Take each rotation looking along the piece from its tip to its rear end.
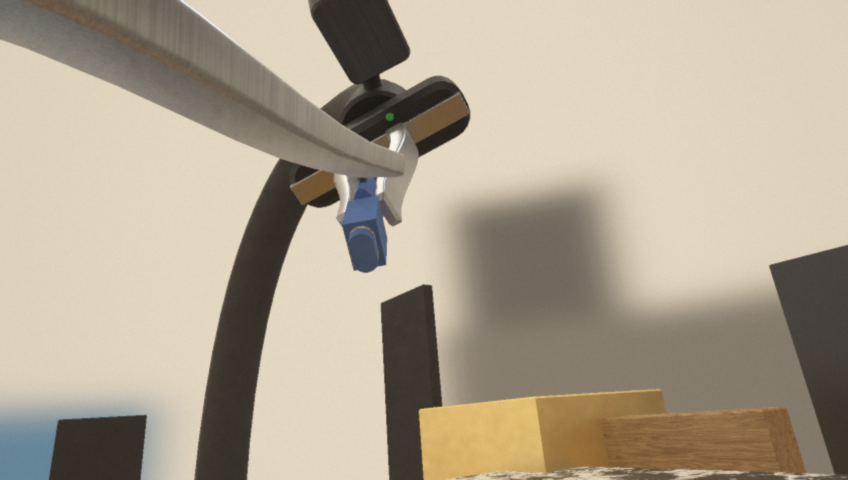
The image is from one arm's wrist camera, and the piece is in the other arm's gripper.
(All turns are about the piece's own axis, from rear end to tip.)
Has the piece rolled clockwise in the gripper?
Yes
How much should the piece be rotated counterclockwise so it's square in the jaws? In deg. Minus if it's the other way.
19
